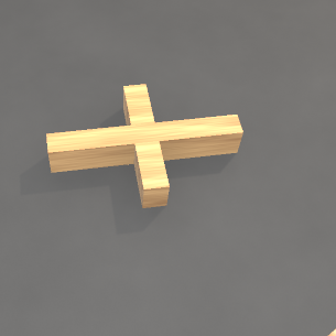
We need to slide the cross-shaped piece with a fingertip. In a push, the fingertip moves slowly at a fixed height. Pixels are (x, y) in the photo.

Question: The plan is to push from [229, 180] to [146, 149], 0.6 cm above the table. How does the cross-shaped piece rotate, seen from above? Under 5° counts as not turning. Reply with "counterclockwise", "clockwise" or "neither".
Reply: neither
